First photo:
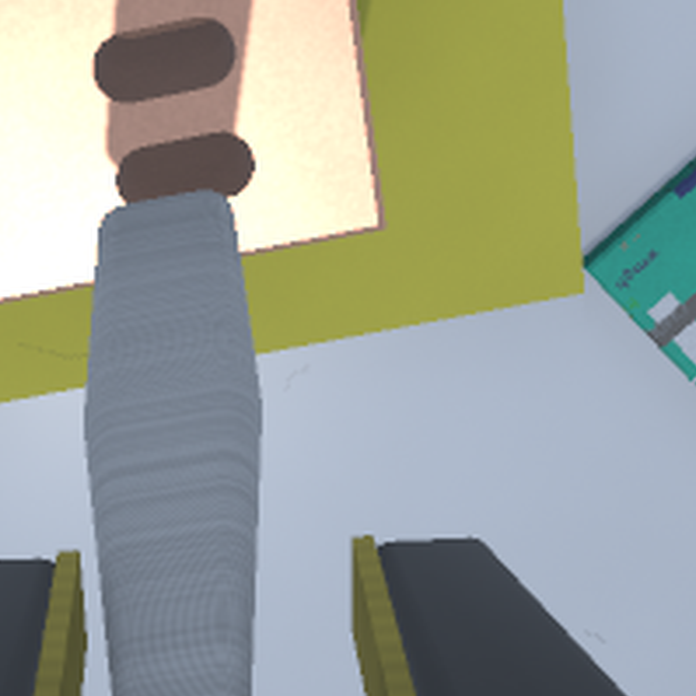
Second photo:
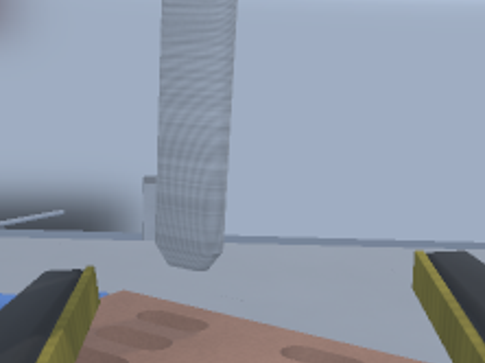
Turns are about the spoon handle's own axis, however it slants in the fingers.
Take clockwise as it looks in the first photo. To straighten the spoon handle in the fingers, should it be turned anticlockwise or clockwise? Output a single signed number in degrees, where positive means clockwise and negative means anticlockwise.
+7

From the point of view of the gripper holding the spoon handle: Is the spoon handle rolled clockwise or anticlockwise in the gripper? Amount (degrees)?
anticlockwise, 7 degrees
